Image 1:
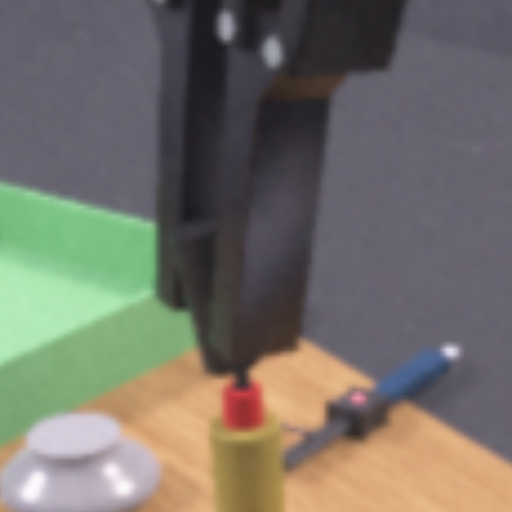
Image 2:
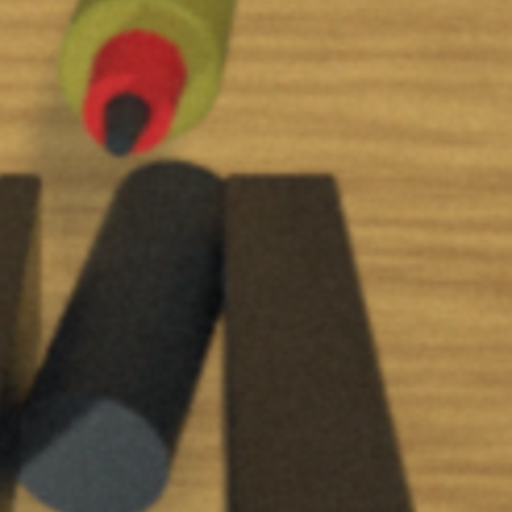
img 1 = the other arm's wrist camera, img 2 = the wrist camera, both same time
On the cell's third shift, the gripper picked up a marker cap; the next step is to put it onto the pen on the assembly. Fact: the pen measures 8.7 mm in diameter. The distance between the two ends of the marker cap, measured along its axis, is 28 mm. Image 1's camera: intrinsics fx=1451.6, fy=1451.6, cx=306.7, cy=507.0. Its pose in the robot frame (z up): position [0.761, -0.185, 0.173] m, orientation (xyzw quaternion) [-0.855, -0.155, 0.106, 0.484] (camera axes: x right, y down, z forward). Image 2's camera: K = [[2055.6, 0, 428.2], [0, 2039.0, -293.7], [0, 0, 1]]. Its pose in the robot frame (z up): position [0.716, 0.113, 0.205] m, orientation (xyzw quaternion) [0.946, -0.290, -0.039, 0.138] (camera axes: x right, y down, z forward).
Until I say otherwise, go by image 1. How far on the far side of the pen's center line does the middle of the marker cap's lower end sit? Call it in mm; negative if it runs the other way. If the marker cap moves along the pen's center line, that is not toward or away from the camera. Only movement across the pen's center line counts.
-7
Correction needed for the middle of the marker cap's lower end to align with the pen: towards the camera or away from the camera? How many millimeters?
away, 7 mm
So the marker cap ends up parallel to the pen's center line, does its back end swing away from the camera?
no
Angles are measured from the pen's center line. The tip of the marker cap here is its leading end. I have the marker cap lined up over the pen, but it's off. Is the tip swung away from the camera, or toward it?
Toward the camera.
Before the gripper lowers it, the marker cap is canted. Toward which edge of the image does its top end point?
Left
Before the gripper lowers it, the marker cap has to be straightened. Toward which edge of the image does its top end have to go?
Right
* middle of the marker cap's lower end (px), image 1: [232, 365]
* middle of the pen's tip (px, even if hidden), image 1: [241, 364]
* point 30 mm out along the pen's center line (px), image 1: [232, 220]
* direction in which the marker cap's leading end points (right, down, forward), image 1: [0.19, 0.86, 0.47]
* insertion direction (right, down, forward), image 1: [0.03, 0.86, 0.51]
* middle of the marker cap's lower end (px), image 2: [179, 215]
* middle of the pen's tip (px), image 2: [119, 143]
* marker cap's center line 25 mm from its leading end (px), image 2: [101, 425]
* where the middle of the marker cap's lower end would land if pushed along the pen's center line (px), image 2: [183, 196]
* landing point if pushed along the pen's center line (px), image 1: [233, 379]
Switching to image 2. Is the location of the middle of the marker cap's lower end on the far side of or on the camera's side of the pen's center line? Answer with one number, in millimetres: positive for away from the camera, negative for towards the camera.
4
